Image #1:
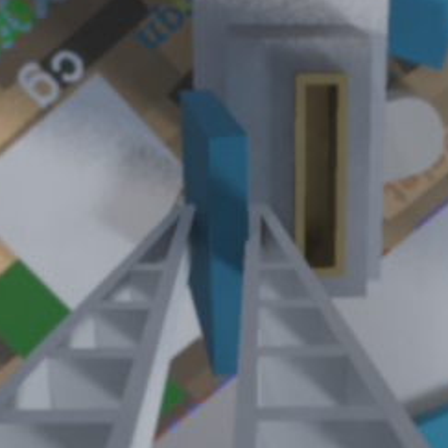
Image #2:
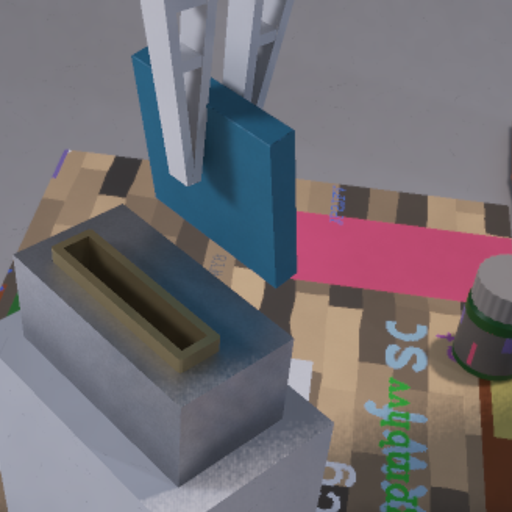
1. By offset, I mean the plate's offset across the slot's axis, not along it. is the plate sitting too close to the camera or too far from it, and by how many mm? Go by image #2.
too far from the camera, 18 mm

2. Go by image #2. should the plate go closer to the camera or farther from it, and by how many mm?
closer to the camera, 18 mm

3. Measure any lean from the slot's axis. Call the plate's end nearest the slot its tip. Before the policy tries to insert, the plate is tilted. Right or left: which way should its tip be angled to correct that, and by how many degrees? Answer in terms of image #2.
Left, 7 degrees

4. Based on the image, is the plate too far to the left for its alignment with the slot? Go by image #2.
No

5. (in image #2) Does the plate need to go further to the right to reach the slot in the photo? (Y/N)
N

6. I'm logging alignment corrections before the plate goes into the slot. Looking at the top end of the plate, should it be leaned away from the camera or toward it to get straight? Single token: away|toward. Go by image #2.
away
